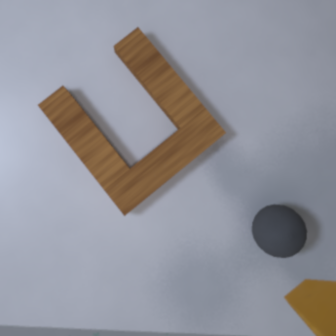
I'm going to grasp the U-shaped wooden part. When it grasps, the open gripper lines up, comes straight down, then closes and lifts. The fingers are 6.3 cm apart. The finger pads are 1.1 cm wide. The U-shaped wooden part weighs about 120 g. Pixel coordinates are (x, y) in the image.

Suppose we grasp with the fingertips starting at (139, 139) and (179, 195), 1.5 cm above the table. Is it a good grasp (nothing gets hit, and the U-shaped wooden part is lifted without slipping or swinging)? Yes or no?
Yes
